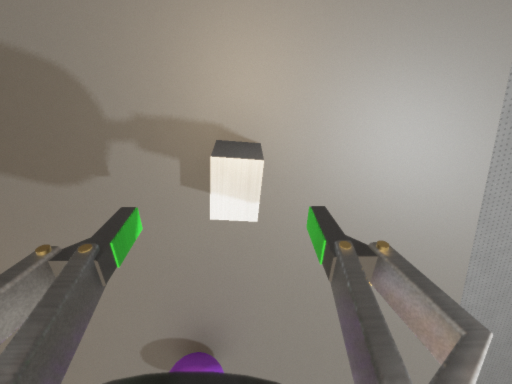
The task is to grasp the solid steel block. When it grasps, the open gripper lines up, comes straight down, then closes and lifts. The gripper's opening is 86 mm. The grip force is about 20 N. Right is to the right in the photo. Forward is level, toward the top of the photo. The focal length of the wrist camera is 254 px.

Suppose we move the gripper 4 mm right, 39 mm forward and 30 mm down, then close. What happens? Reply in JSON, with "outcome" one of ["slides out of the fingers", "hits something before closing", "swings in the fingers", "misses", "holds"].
{"outcome": "misses"}
